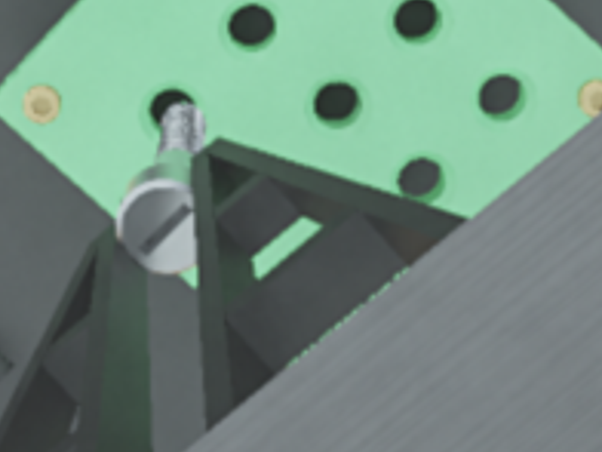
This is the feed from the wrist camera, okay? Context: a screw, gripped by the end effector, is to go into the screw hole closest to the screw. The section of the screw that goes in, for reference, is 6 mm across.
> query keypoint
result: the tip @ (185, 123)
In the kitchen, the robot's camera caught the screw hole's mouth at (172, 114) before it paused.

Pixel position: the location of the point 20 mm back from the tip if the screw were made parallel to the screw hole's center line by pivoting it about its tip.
(189, 171)

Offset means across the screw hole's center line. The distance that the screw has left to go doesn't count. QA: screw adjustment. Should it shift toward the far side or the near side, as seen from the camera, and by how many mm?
Far side, 2.1 mm

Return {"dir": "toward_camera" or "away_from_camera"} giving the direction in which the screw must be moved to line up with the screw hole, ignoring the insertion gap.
{"dir": "away_from_camera"}

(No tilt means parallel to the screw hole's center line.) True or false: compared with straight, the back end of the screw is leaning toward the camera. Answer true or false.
false

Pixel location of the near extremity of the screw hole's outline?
(170, 90)

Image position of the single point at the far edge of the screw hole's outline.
(174, 138)

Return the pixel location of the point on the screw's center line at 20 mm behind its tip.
(174, 181)

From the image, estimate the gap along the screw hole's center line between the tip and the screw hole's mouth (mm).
11.8

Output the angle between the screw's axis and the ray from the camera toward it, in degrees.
20.7

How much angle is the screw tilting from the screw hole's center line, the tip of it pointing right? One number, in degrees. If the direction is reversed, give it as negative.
5.7

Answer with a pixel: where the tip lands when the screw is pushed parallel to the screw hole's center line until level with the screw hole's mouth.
(182, 99)

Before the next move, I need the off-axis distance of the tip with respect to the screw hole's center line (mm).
2.7
